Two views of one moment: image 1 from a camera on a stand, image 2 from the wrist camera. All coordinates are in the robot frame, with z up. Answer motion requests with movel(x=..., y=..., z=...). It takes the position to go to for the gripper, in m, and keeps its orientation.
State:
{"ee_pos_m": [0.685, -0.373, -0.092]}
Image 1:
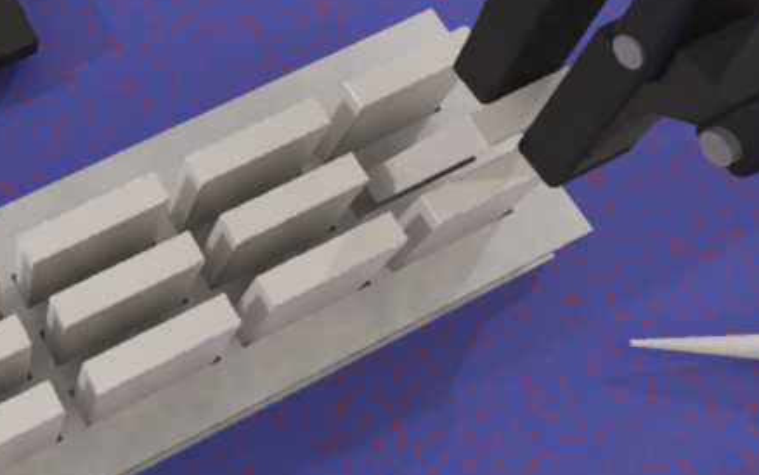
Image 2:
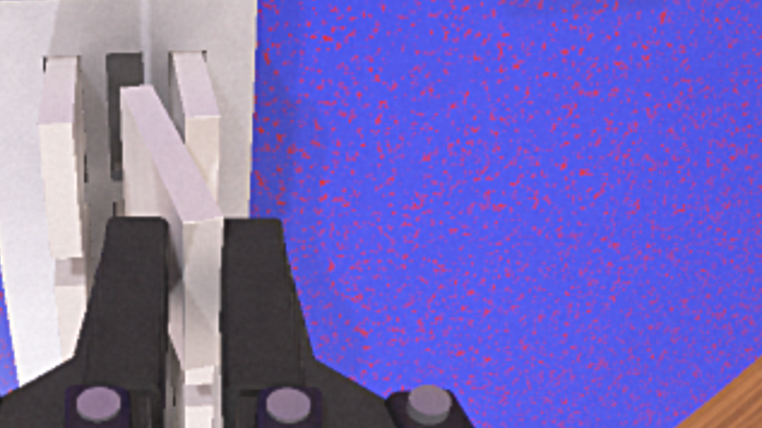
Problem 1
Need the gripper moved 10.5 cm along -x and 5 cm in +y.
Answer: movel(x=0.580, y=-0.323, z=-0.092)
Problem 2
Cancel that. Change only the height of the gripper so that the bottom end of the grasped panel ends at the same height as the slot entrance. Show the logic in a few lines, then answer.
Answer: Now at [0.685, -0.373, -0.092]
Move by [0.000, 0.000, -0.012]
x: 0.685 + 0.000 = 0.685
y: -0.373 + 0.000 = -0.373
z: -0.092 - 0.012 = -0.104
So: movel(x=0.685, y=-0.373, z=-0.104)
